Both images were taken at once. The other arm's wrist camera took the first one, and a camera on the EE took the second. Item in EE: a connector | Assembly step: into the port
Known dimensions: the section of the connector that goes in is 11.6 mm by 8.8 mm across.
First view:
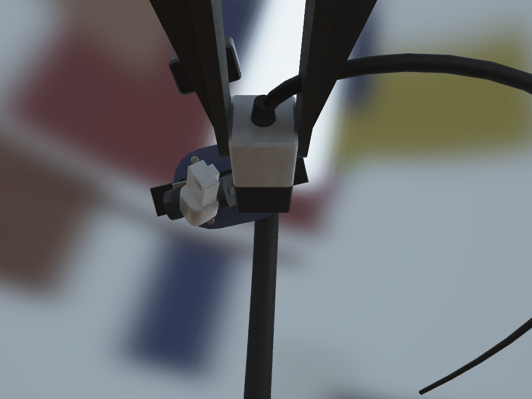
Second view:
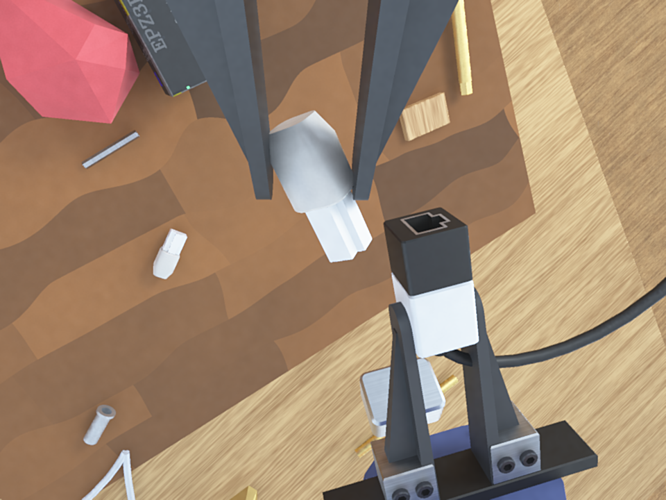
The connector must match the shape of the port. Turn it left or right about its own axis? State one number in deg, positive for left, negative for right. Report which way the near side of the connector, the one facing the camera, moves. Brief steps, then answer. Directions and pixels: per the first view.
Across its tip, its midline runs from (193, 178) to (213, 169)
Matched to the port, that would run from (191, 172) to (215, 175)
So it's rolled about 37° right
Answer: 37
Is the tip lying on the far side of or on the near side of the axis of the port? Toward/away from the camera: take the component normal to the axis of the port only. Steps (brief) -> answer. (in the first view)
The first view: tip at (203, 174), port at (263, 190)
The second view: tip at (350, 248), port at (422, 223)
Let g be the gap along the axis, d the offset away from the first view's camera, and s the offset to the right in the first view
s ≈ -20.8 mm
In the first view it looks -5.9 mm out along the axis: 0.53 g - 0.84 d - 0.12 s = -5.9
In the second view it looks -3.7 mm out along the axis: 0.93 g - 0.35 d + 0.06 s = -3.7
Solving: g = 1.5 mm, d = 10.9 mm
Answer: far side
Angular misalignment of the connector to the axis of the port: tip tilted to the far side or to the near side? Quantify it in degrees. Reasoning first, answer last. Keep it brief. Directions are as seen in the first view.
Tip at (203, 174)
30 mm back along its center line: (198, 210)
If it were straight, that would be at (213, 212)
The difference has a component of 3.4 px to the far side
At about 1.97 px/mm, that's 3.4 / 1.97 = 1.7 mm
Its rear end leans asin(1.7 / 30) = 3° that way, so its tip points to the near side
Answer: 3 degrees to the near side
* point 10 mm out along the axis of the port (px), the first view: (263, 204)
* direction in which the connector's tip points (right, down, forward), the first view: [0.23, -0.48, -0.85]
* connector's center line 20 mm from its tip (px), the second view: (317, 178)
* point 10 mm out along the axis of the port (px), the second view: (418, 188)
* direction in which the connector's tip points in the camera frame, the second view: [0.40, 0.82, 0.41]
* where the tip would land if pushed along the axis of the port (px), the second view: (351, 253)
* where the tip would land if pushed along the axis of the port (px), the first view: (203, 171)
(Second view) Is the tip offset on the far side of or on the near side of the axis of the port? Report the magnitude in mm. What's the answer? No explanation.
12.6 mm to the near side
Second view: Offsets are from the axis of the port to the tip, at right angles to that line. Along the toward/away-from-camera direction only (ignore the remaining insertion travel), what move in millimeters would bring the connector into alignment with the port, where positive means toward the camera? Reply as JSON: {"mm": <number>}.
{"mm": -12.6}
